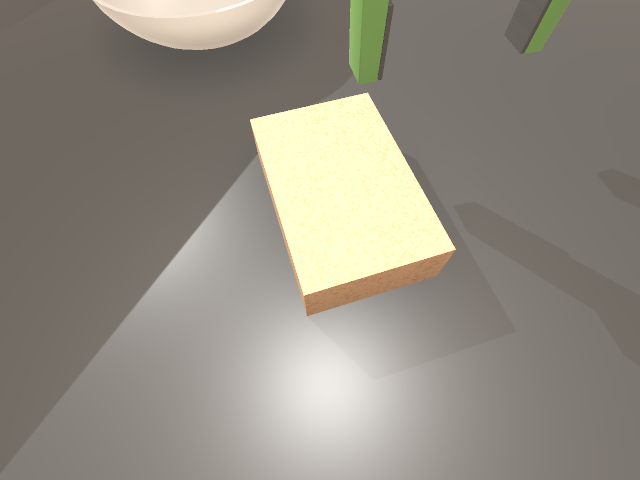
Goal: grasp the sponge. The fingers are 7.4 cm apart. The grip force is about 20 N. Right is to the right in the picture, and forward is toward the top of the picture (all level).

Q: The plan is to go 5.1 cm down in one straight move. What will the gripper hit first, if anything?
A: The sponge
